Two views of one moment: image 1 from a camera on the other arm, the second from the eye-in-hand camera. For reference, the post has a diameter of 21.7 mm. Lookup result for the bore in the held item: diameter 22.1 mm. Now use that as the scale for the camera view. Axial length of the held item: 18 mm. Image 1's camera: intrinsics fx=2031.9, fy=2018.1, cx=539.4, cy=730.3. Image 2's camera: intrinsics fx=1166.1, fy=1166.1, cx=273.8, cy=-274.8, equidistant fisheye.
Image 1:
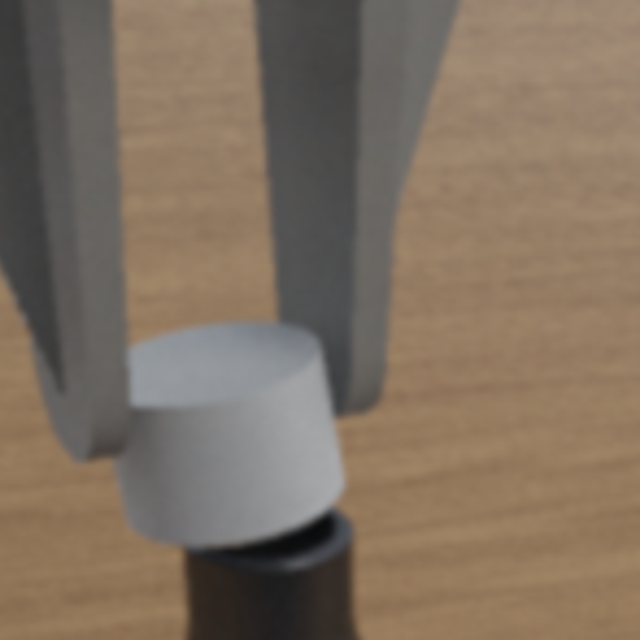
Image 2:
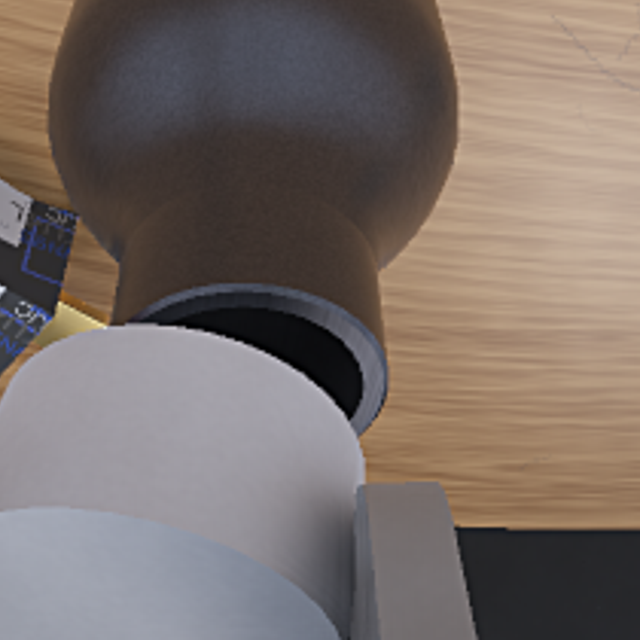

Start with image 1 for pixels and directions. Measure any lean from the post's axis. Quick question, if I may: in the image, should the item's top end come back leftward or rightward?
It should come back 8° rightward.
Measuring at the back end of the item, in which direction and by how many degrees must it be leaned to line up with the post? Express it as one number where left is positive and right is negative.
-8°
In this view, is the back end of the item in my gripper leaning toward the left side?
Yes
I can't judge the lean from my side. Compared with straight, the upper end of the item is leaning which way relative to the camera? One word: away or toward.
away
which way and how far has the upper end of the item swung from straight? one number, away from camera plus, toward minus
+2°
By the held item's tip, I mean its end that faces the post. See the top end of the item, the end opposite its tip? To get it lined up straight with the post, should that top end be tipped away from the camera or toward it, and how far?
Toward the camera, 2 degrees.
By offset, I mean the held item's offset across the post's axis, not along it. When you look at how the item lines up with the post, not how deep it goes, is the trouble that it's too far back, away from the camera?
No
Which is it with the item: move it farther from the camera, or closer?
Move it farther from the camera, 3.5 mm.
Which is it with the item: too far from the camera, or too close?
Too close to the camera, 3.5 mm.
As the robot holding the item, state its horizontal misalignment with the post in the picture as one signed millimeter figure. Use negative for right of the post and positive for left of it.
+3.8 mm
